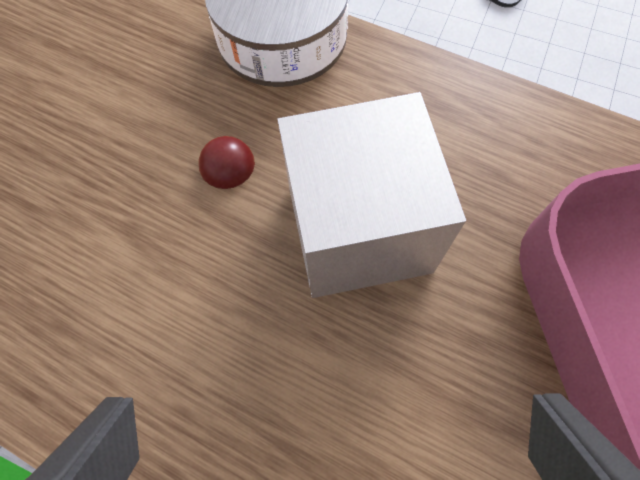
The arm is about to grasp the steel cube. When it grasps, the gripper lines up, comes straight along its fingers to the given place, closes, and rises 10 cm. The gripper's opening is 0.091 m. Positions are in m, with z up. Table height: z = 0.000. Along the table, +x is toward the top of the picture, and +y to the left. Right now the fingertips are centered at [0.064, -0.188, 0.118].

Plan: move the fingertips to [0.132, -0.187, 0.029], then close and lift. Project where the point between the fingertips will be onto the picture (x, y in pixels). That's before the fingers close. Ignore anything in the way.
[328, 271]

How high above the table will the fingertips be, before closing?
0.029 m

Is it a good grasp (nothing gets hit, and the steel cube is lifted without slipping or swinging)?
No.
